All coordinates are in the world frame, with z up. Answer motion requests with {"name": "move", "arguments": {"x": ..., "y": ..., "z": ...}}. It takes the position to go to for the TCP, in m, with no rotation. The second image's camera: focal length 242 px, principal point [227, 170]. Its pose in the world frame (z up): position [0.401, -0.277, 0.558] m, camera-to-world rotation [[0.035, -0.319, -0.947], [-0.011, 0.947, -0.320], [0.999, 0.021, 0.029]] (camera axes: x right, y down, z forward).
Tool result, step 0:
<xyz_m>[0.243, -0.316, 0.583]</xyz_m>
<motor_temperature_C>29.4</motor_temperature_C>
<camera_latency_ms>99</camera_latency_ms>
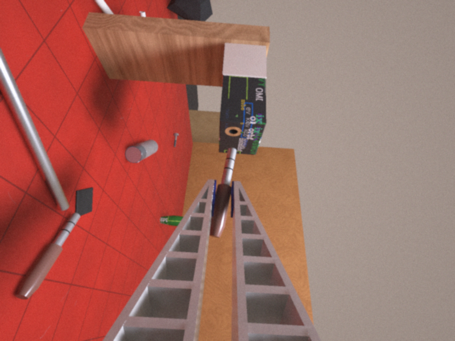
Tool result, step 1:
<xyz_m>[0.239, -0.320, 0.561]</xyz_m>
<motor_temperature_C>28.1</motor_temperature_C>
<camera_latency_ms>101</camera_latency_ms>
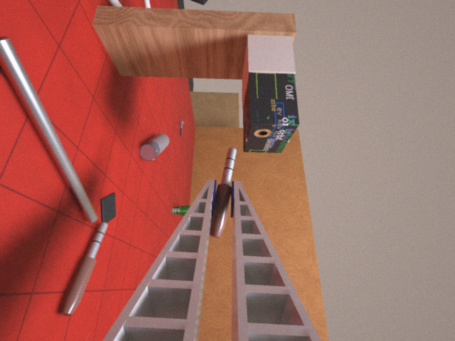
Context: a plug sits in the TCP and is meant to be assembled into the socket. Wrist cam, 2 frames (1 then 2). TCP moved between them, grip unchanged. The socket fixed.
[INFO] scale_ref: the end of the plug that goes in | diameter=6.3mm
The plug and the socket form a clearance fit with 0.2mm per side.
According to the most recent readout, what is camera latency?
101 ms
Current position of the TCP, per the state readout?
[0.239, -0.320, 0.561]
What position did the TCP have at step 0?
[0.243, -0.316, 0.583]
